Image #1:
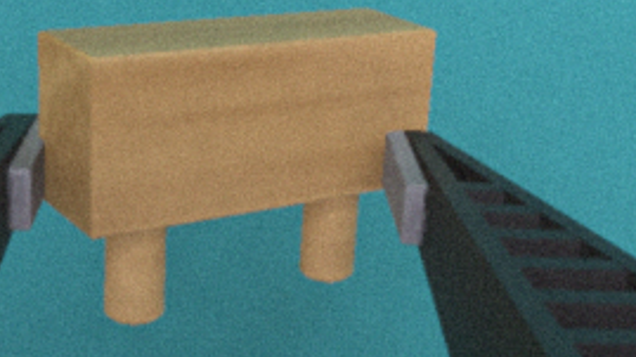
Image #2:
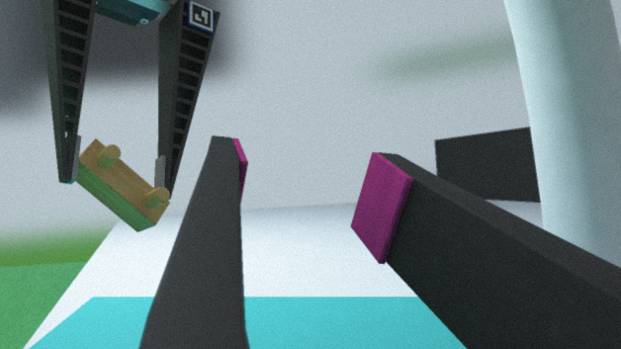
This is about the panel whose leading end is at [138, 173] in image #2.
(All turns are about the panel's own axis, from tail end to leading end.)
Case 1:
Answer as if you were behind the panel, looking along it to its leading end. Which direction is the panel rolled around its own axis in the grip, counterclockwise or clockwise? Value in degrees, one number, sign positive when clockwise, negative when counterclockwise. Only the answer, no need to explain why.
-31
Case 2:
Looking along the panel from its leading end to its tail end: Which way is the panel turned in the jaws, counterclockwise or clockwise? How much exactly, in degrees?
clockwise, 31 deg
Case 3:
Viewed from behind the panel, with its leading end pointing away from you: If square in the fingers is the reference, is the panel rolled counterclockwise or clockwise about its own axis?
counterclockwise
